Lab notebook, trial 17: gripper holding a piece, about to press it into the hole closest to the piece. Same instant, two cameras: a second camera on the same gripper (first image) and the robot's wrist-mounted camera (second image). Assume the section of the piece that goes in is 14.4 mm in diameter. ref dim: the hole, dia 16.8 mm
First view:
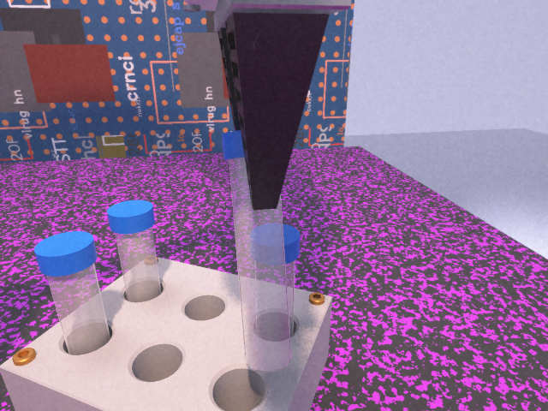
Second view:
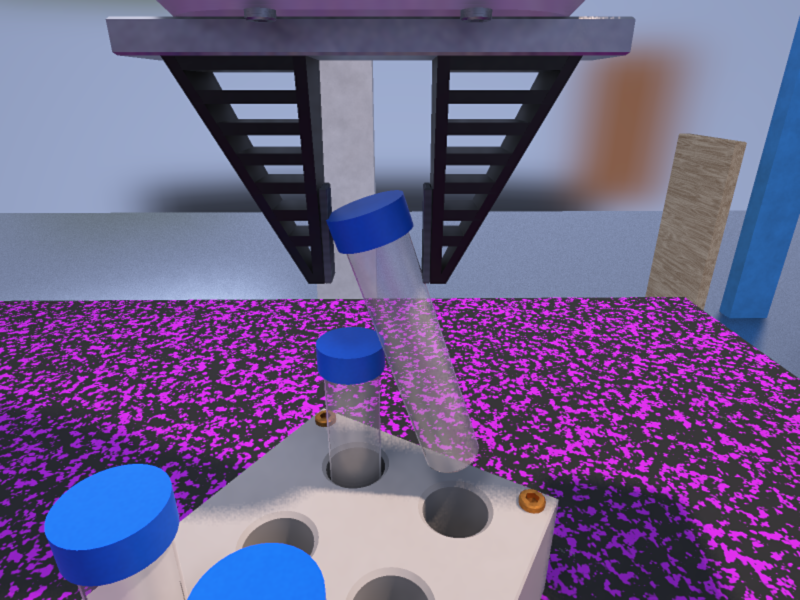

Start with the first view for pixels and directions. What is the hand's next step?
Tilt the piece's rear end 3° right and 18° to the near side, pivoting on its leading end. Move the piece 9 mm left and 1 mm to the near side. Then push it straight in.
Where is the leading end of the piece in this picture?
(268, 361)
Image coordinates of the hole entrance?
(239, 386)
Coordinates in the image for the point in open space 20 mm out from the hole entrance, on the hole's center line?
(236, 337)
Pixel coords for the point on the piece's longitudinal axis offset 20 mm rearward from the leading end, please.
(264, 298)
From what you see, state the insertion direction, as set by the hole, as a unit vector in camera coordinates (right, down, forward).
[0.00, 0.92, 0.39]
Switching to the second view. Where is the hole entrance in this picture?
(455, 507)
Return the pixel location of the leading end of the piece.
(452, 454)
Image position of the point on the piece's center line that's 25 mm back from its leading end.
(425, 377)
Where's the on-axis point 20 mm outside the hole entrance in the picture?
(459, 443)
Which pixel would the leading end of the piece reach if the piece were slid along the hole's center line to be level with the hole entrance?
(451, 480)
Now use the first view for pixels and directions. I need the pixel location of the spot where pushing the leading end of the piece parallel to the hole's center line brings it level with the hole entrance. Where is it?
(268, 382)
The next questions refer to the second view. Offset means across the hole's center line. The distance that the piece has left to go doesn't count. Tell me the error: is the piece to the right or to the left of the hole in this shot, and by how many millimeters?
To the left, 1 millimeter
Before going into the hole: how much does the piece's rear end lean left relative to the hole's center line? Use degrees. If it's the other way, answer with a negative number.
18
